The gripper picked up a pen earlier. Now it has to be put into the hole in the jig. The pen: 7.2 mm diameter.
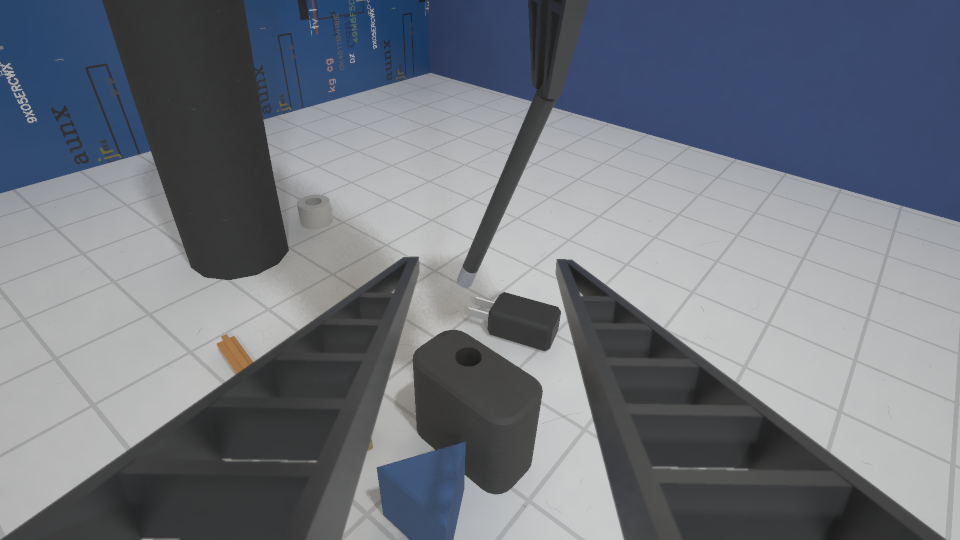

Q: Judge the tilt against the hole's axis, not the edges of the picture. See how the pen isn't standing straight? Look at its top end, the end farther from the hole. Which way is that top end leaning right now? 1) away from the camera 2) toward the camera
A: 2

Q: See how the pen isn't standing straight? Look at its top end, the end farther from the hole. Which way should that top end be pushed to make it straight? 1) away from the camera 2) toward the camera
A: 1

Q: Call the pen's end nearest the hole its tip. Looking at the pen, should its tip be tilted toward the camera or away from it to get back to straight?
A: toward

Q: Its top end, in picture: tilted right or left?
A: right

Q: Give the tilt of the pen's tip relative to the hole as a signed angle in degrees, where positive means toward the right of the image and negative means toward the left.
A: -15.3°

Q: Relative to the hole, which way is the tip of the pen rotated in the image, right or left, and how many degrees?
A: Left, 15.3 degrees

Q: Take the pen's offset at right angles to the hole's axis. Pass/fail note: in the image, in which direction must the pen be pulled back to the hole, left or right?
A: Right

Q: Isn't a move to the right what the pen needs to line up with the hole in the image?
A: Yes

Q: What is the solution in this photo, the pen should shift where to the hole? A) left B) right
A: B

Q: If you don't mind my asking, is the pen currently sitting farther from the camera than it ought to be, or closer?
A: farther

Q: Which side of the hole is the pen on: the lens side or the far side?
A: the far side

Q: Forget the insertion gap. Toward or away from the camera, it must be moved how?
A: Toward the camera
